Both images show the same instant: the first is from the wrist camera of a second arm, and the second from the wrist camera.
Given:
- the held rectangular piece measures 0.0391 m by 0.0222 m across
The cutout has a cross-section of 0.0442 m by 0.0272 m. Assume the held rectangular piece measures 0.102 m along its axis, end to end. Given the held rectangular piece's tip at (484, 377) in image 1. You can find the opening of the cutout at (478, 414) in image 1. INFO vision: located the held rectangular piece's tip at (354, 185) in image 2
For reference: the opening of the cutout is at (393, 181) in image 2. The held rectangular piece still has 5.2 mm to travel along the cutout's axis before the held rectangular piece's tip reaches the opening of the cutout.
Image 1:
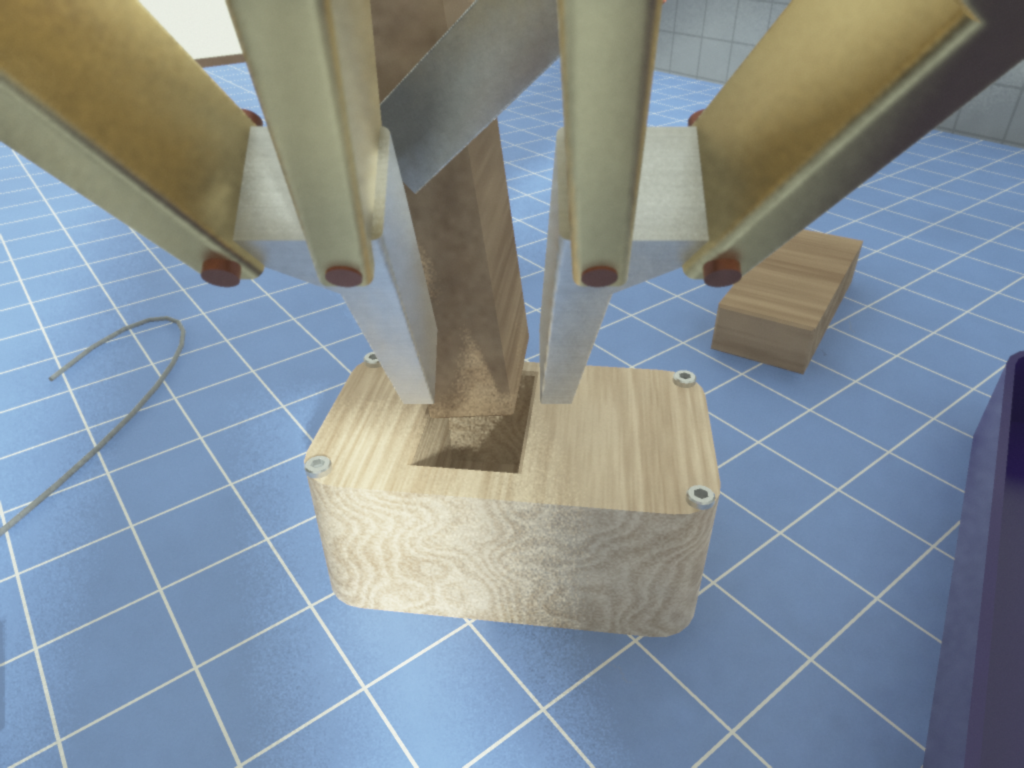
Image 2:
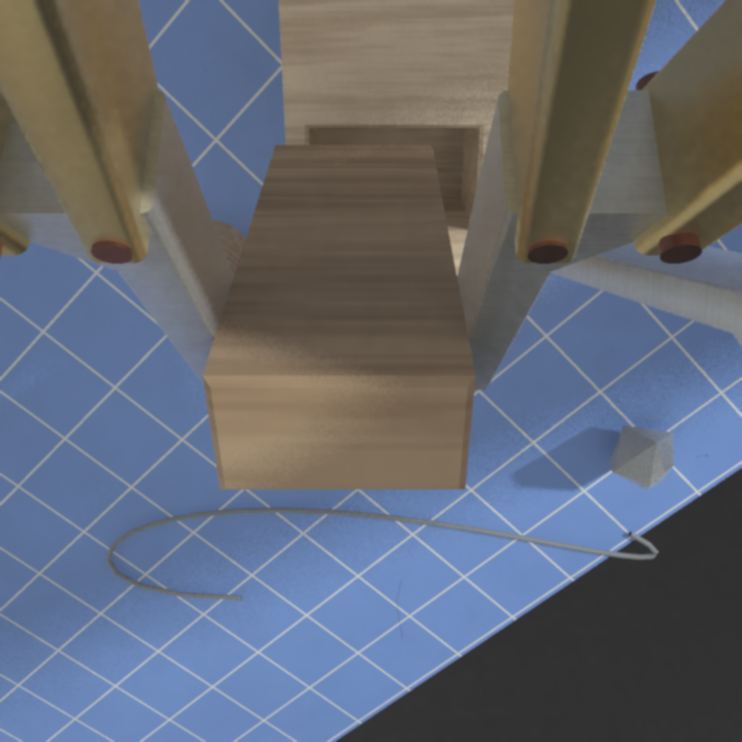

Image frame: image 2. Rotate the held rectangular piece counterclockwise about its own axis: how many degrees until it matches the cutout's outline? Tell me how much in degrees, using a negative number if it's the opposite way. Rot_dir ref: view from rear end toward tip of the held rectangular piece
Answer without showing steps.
0.0
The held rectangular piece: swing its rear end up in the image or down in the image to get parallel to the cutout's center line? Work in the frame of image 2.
Up
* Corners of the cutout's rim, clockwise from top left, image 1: (445, 367), (535, 373), (517, 470), (410, 462)
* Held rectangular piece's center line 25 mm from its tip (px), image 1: (468, 299)
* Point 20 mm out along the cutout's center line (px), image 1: (475, 352)
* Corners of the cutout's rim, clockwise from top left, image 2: (308, 128), (480, 128), (474, 231), (312, 231)
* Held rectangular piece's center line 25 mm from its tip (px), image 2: (352, 225)
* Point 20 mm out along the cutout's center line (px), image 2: (395, 201)
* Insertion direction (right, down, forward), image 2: [0.00, -0.45, 0.89]
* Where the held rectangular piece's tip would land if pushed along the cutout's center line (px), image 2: (354, 180)
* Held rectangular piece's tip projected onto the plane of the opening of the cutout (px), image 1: (484, 392)
